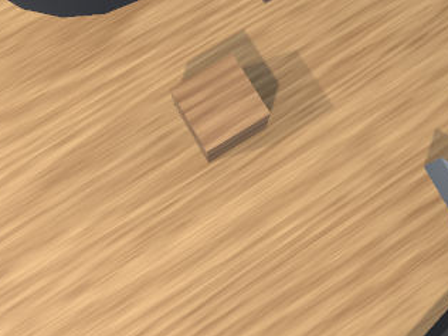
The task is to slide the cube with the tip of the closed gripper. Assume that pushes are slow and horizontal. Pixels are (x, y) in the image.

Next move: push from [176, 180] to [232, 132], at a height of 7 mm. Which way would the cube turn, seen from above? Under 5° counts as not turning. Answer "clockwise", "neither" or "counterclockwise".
counterclockwise
